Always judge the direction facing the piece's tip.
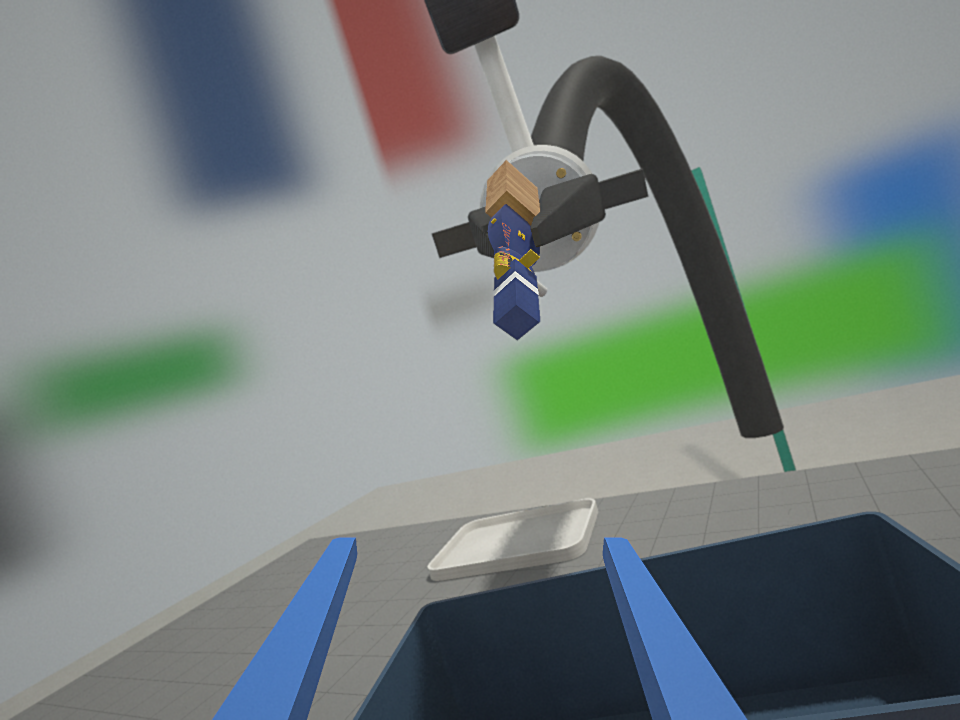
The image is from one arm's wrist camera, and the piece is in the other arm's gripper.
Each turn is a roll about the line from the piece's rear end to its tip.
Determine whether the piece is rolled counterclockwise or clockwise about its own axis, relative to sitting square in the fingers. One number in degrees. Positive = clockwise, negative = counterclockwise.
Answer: -30

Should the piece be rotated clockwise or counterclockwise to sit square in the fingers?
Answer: clockwise
